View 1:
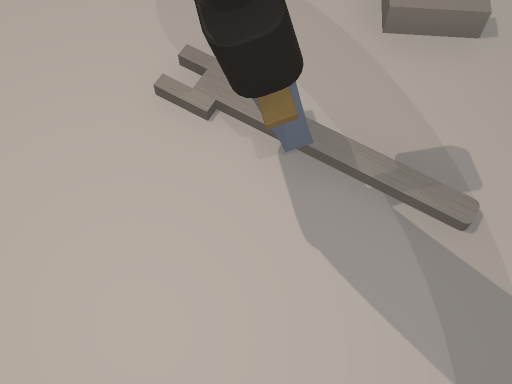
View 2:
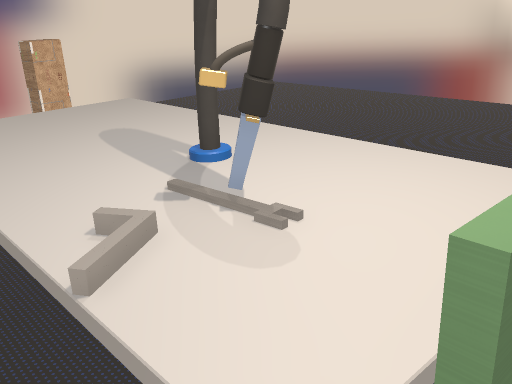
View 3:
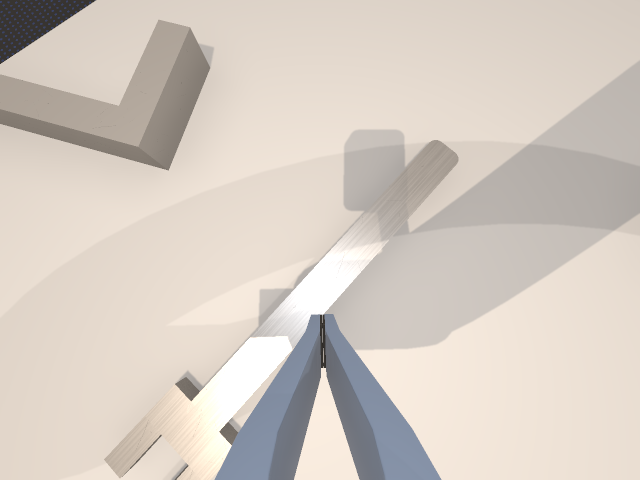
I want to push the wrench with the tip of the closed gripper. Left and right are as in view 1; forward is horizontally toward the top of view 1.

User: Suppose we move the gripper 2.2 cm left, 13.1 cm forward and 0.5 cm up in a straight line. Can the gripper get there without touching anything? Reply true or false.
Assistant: true
